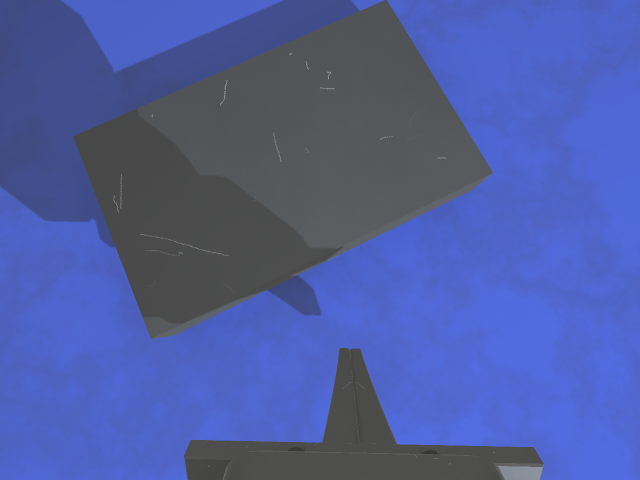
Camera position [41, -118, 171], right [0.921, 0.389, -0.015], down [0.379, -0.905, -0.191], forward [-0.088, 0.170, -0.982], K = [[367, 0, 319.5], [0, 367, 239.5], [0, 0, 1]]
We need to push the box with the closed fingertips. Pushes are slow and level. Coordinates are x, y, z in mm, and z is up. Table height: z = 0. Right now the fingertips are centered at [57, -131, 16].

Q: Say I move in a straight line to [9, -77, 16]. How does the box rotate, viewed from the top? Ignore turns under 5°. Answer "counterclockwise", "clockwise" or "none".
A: none

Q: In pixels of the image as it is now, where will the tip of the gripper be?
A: [295, 196]

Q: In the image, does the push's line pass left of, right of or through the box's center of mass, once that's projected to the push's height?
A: Through it
